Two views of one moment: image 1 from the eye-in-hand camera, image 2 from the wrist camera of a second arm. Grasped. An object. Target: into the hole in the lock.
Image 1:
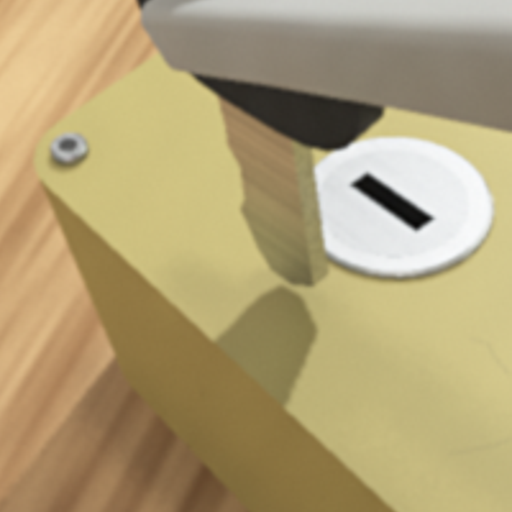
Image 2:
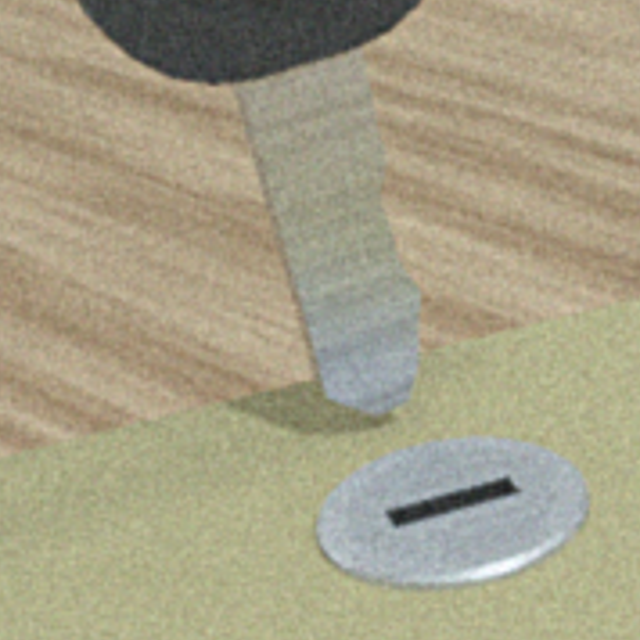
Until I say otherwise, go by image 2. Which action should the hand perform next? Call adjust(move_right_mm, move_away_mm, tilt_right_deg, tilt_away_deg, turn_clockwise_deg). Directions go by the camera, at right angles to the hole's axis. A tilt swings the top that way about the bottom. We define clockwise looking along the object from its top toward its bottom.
adjust(3.6, -14.0, 4, 2, 6)
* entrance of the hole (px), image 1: [391, 201]
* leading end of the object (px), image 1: [288, 271]
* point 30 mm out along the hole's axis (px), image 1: [352, 9]
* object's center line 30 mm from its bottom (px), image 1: [258, 93]
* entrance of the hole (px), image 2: [453, 502]
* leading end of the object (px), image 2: [385, 403]
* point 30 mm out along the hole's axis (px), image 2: [392, 108]
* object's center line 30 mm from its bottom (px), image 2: [290, 36]
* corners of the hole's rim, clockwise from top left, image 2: [383, 511], [508, 476], [521, 493], [395, 529]
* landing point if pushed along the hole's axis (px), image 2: [388, 417]
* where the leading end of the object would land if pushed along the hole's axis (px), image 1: [290, 277]

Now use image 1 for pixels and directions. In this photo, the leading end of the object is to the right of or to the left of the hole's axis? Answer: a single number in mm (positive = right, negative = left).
-12

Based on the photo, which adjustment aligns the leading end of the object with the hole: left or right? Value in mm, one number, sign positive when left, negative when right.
-12
